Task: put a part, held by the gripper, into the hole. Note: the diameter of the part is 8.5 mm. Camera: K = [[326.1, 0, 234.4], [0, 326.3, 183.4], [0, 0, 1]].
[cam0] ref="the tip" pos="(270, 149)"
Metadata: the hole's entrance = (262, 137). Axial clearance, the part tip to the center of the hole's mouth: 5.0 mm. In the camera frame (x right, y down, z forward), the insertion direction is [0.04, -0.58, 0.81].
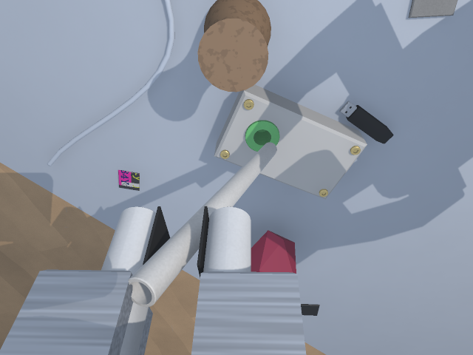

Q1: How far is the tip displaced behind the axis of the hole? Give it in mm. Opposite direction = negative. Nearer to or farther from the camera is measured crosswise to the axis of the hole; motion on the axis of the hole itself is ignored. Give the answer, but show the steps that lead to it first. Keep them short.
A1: Tip at (270, 149), hole at (262, 137)
Gap along the axis ≈ 5.0 mm
Pushed straight in, it lands at (269, 145)
Its miss has a component of 8.3 px away from the viewer
Scale that way ≈ 1.48 px/mm
Offset = 8.3 / 1.48 = 5.6 mm
=> 5.6

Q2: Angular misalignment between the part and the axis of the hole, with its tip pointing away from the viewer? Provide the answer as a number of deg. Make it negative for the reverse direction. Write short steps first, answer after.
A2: Tip at (270, 149)
50 mm back along its center line: (244, 177)
If it were straight, that would be at (275, 202)
The difference has a component of 22.3 px toward the viewer
At about 1.74 px/mm, that's 22.3 / 1.74 = 12.8 mm
Its rear end leans asin(12.8 / 50) = 15° that way, so its tip points away from the viewer
=> 15

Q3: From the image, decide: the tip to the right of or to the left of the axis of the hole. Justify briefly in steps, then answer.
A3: Tip at (270, 149), hole at (262, 137)
Gap along the axis ≈ 5.0 mm
Pushed straight in, it lands at (269, 145)
Its miss has a component of 6.6 px to the right
Scale that way ≈ 1.68 px/mm
Offset = 6.6 / 1.68 = 3.9 mm
=> right

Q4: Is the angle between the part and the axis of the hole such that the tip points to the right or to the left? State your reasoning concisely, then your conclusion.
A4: Tip at (270, 149)
50 mm back along its center line: (244, 177)
If it were straight, that would be at (275, 202)
The difference has a component of 28.3 px to the left
At about 2.17 px/mm, that's 28.3 / 2.17 = 13.0 mm
Its rear end leans asin(13.0 / 50) = 15° that way, so its tip points to the right
=> right
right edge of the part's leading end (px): (277, 149)
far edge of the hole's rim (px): (263, 145)
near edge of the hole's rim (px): (261, 129)
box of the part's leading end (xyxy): [263, 142, 277, 156]
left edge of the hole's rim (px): (253, 138)
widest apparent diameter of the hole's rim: 18 px
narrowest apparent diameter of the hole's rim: 16 px
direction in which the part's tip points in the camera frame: [0.33, -0.35, 0.88]
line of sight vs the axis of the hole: 27°
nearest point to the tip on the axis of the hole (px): (262, 141)
